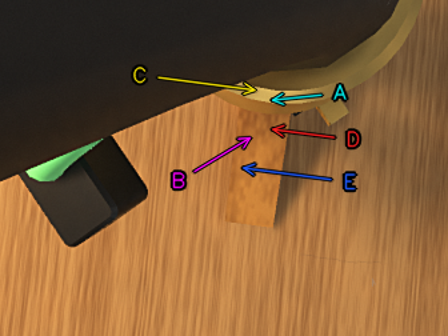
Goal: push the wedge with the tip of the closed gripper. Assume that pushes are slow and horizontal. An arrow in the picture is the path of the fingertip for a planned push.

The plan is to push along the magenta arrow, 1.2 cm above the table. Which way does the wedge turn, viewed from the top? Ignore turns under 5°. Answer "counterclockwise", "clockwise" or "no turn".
counterclockwise
